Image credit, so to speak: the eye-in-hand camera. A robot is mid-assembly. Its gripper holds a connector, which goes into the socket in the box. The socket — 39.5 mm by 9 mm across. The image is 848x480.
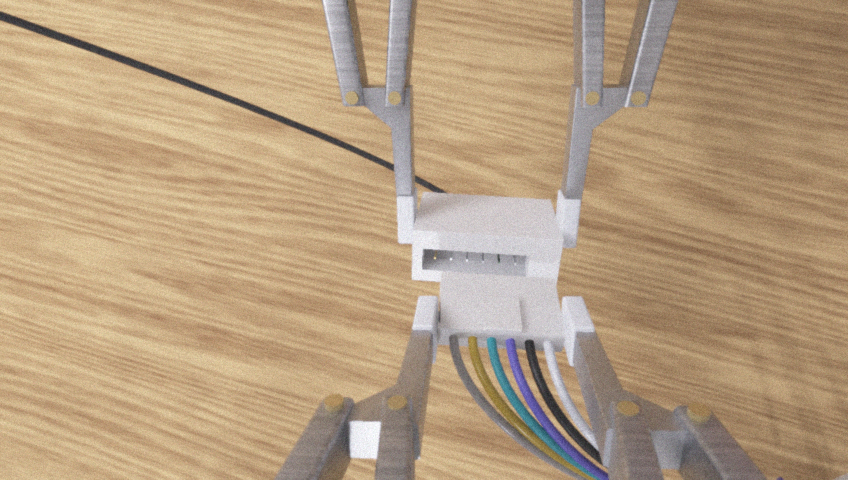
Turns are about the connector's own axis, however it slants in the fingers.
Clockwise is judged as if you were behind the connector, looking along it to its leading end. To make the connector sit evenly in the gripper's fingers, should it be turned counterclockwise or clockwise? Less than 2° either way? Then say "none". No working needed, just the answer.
Counterclockwise
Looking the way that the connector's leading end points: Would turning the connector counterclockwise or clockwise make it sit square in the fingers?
Counterclockwise
